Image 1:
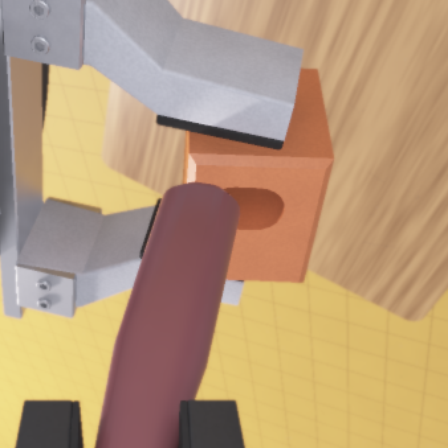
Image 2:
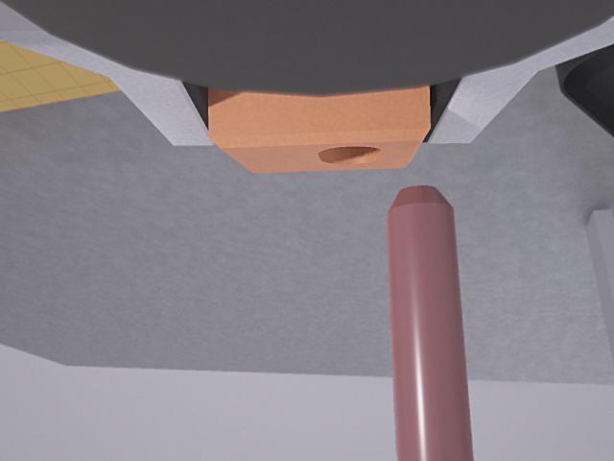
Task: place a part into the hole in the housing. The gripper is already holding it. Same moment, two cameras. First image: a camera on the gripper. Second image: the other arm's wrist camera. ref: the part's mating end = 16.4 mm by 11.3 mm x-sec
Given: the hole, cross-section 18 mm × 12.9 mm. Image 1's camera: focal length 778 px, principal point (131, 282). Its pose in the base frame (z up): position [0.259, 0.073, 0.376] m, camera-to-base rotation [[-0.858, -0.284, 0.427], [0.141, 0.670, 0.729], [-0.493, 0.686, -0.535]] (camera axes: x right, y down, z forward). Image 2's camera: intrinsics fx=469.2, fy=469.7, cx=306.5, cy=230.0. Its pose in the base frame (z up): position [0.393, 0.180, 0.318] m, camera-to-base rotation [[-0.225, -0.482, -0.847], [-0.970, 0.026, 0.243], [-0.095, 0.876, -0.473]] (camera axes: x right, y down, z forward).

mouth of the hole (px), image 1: (244, 209)
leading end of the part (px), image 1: (203, 195)
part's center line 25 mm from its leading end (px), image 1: (180, 281)
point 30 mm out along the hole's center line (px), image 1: (250, 310)
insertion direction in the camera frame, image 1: [0.06, -0.74, 0.67]
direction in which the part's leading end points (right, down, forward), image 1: [0.24, -0.71, 0.66]
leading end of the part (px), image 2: (416, 193)
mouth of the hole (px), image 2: (350, 156)
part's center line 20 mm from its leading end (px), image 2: (423, 306)
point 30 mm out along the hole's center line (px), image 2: (353, 303)
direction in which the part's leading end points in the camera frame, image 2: [-0.01, -0.97, 0.22]
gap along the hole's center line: 9 mm
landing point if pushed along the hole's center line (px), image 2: (415, 142)
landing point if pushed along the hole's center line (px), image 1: (203, 166)
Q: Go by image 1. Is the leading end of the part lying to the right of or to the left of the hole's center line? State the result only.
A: left
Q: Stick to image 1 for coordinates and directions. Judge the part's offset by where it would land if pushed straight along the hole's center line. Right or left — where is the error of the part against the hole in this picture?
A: Left
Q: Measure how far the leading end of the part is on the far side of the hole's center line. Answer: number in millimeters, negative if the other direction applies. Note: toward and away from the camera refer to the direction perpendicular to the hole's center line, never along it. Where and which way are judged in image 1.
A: -13
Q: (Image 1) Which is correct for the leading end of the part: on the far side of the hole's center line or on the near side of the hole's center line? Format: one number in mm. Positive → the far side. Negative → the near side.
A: -13
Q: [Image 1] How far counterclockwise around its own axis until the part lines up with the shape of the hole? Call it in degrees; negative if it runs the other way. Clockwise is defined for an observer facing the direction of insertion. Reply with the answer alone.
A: 0.0
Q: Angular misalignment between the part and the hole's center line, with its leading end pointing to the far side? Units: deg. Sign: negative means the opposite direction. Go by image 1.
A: 1.8
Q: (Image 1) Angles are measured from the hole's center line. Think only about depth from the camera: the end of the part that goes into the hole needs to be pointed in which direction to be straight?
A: Toward the camera
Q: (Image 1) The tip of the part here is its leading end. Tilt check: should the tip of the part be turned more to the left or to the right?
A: left
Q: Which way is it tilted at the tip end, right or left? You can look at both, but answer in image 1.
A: right
